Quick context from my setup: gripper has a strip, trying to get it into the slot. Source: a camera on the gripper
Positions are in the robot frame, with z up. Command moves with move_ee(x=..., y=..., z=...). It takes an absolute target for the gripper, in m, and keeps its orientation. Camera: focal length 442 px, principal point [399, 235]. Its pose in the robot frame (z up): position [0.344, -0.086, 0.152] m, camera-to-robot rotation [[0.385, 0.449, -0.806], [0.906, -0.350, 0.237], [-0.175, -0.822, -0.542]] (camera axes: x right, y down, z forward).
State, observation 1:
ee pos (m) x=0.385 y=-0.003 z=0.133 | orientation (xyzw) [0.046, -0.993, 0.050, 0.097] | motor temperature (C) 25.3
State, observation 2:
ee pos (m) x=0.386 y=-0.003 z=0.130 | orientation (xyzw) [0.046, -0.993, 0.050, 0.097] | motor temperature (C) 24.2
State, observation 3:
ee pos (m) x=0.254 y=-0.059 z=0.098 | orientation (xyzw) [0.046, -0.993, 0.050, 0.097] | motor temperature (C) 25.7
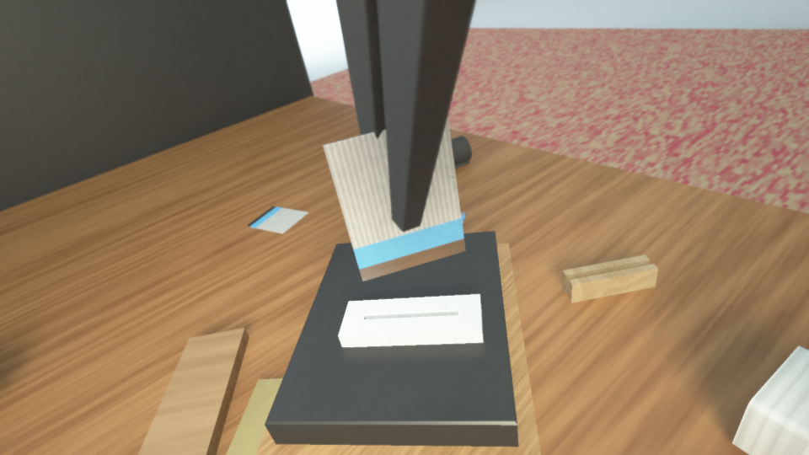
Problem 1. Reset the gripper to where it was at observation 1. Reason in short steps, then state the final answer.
Now at x=0.254 y=-0.059 z=0.098
Move by x=0.131 y=0.056 z=0.035
x: 0.254 + 0.131 = 0.385
y: -0.059 + 0.056 = -0.003
z: 0.098 + 0.035 = 0.133
So: move_ee(x=0.385, y=-0.003, z=0.133)
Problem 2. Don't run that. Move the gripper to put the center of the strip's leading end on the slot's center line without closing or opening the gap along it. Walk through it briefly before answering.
Now at x=0.254 y=-0.059 z=0.098
Move by x=-0.007 y=-0.002 z=0.000
x: 0.254 - 0.007 = 0.247
y: -0.059 - 0.002 = -0.061
z: 0.098 + 0.000 = 0.098
So: move_ee(x=0.247, y=-0.061, z=0.098)
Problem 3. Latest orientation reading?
[0.046, -0.993, 0.050, 0.097]
